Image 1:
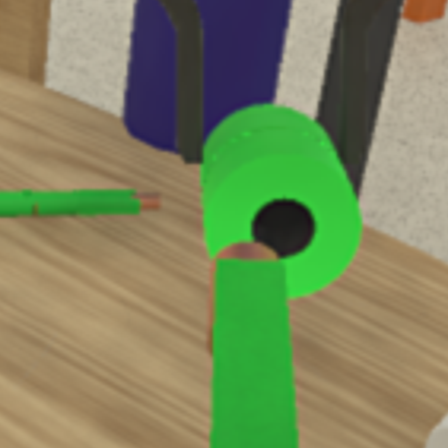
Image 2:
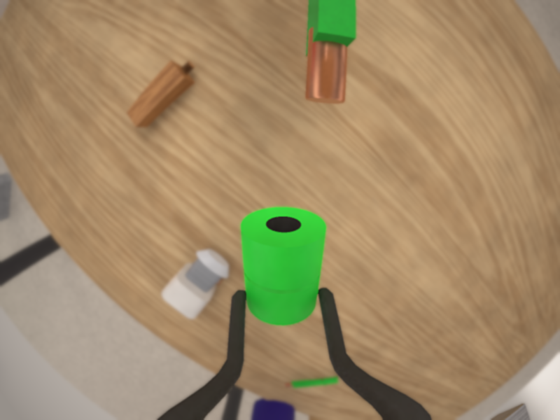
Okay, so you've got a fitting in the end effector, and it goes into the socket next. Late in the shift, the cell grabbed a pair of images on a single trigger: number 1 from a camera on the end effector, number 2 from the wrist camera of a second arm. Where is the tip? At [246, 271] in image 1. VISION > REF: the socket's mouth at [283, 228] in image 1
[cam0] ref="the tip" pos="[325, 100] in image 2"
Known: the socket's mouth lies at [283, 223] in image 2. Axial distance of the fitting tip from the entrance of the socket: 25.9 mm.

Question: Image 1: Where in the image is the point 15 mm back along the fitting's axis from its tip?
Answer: [247, 356]
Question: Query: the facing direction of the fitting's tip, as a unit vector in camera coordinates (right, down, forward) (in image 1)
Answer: [0.00, -0.64, 0.77]
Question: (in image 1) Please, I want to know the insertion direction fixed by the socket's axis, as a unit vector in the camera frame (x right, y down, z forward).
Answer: [-0.05, -0.57, 0.82]
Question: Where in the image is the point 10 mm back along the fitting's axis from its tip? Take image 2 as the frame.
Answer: [327, 46]
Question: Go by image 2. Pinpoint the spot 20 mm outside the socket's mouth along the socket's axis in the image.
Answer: [285, 130]
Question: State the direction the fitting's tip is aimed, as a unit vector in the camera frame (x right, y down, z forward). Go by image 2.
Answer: [-0.06, 0.95, 0.31]
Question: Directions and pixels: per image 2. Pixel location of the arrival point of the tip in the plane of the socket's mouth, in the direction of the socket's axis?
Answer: [315, 236]
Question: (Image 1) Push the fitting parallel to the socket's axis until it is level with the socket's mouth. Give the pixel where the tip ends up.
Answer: [232, 184]
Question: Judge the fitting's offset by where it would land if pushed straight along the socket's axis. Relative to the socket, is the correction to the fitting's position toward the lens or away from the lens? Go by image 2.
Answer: Away from the lens
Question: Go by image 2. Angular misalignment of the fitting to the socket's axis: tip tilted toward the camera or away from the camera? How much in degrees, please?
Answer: 6° toward
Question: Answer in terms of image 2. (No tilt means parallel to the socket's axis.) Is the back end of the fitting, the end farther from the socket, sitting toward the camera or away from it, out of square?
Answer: Away from it
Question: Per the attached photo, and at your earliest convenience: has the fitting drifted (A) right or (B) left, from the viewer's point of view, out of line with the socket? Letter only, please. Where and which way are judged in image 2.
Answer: A
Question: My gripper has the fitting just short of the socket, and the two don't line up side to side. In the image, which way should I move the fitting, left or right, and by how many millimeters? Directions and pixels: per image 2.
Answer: Left, 7 mm
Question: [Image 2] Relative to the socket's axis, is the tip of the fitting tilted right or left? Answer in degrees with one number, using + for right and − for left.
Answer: -2
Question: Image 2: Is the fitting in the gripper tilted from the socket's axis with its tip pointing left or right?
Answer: Left
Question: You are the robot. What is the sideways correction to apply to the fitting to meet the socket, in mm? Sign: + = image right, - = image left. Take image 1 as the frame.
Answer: +5 mm
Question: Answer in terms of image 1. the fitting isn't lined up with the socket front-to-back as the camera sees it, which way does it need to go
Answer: back, away from the camera
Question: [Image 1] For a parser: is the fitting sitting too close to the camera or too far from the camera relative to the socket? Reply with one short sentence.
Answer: It is too close to the camera.
